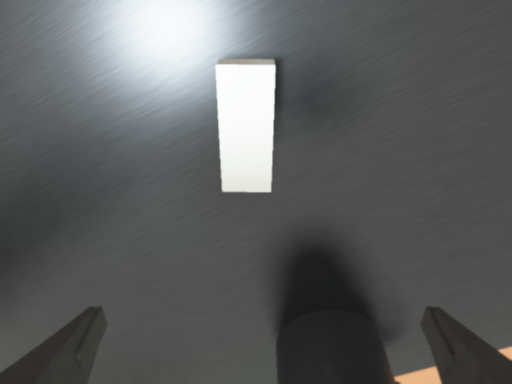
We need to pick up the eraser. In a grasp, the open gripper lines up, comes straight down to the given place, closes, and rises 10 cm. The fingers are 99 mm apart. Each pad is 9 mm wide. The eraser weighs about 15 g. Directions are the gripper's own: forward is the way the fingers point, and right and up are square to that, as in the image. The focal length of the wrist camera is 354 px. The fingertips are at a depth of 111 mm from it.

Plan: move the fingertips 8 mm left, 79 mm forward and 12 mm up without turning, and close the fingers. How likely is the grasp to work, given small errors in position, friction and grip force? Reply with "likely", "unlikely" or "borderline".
borderline
